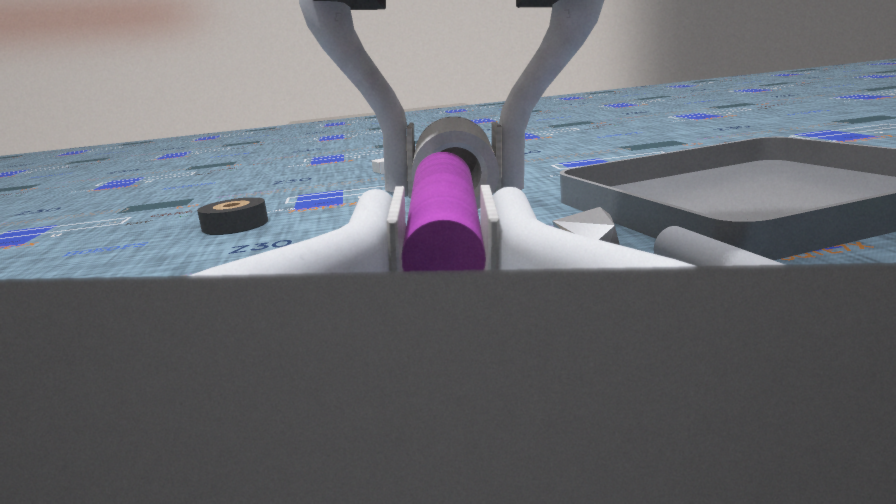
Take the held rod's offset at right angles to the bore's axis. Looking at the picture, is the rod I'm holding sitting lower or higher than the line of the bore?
higher

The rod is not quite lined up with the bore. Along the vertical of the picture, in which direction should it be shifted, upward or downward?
Downward

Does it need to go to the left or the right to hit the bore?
right

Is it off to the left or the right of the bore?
left

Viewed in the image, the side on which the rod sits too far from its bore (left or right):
Left
